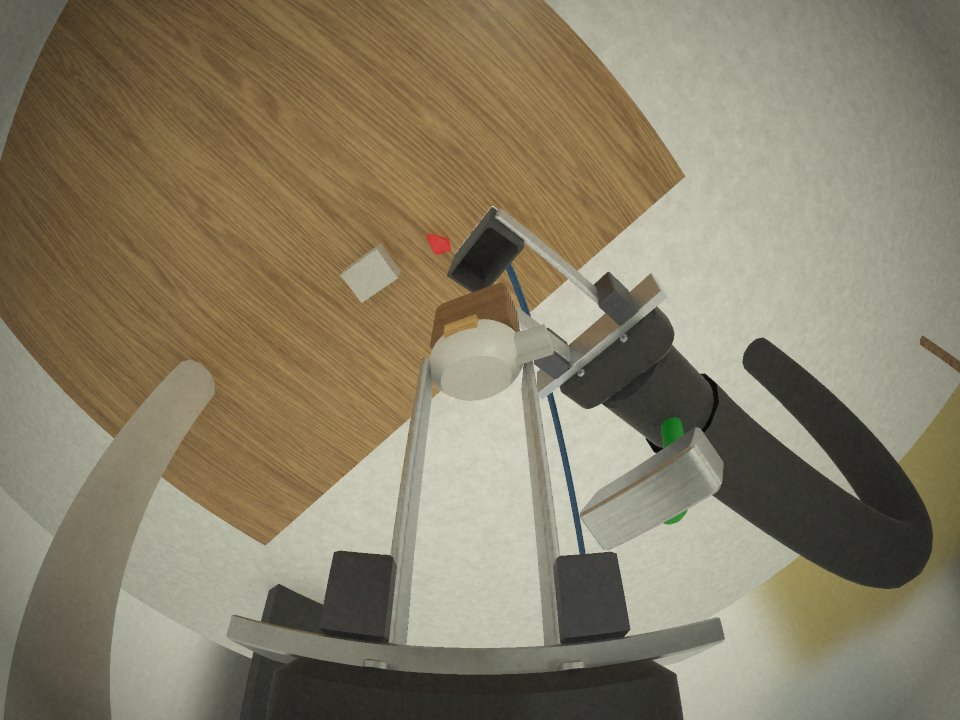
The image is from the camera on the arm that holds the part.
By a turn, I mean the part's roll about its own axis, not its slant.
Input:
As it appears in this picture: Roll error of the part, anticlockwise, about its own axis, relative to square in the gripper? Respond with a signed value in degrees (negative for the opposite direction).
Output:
+23

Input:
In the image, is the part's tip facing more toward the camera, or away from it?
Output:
Away

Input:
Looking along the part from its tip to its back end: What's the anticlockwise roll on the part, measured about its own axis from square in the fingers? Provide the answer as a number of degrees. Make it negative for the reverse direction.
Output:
-23

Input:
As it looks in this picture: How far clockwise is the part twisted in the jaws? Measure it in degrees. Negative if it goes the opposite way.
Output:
-23

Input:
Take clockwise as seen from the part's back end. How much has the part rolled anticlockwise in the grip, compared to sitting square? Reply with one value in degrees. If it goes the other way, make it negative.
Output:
+23
